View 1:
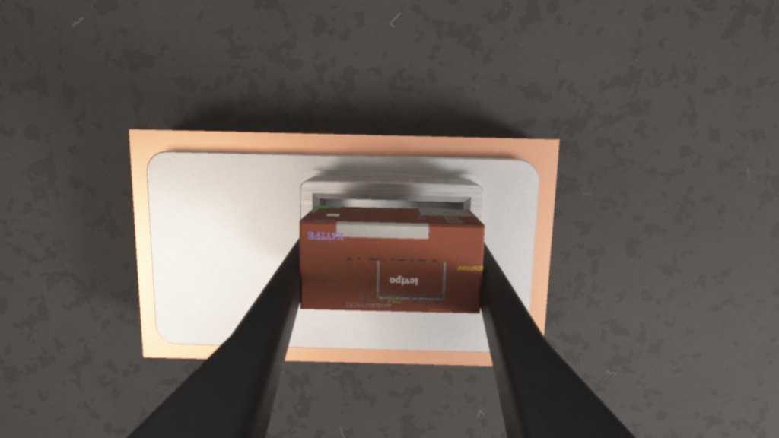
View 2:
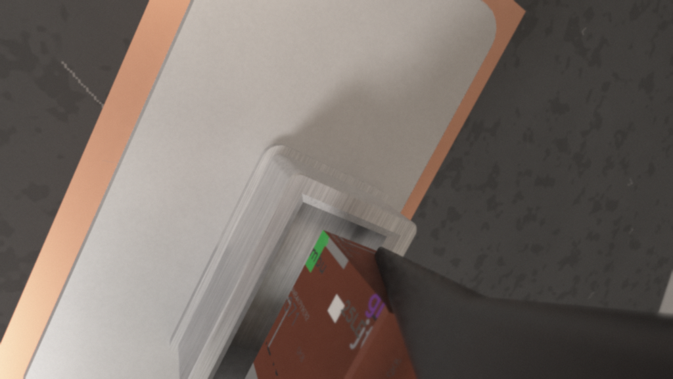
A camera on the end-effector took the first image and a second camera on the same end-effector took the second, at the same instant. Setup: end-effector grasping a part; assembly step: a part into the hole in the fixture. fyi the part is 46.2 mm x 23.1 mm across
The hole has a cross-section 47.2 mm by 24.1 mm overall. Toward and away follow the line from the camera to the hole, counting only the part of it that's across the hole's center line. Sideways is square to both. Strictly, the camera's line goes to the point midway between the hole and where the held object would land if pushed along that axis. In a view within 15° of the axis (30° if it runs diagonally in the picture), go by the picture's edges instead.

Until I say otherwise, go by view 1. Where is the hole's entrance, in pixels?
(390, 237)
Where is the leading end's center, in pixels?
(391, 244)
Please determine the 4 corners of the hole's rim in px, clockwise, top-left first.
(318, 199), (464, 202), (461, 275), (318, 271)
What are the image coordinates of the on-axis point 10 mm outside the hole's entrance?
(390, 244)
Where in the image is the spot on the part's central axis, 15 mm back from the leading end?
(391, 256)
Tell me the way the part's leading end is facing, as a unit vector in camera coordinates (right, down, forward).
[0.01, -0.17, 0.99]
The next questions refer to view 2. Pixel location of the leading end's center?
(317, 340)
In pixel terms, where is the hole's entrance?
(304, 310)
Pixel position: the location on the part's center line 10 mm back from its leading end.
(333, 371)
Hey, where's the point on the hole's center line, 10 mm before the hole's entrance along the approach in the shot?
(317, 336)
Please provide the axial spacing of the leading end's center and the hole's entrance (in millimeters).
10.8 mm
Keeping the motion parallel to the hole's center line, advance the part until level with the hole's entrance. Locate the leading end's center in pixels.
(303, 312)
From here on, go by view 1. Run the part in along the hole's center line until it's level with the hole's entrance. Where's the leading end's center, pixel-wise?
(391, 237)
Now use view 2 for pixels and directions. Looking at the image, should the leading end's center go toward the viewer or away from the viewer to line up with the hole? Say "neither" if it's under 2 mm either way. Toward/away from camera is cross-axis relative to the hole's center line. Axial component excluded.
neither
